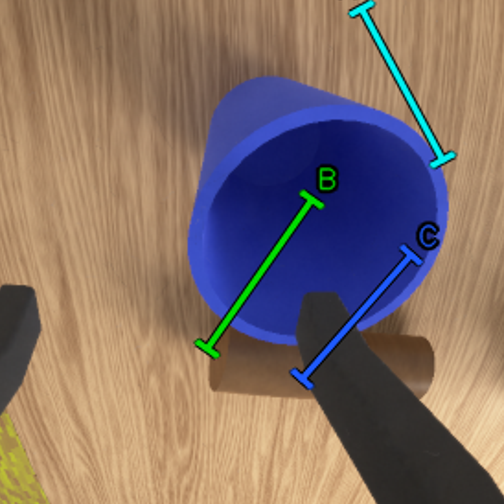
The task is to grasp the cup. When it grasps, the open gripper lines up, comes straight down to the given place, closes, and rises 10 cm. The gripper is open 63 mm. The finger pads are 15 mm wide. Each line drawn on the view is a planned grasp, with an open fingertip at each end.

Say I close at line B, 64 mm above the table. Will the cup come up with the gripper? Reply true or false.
true
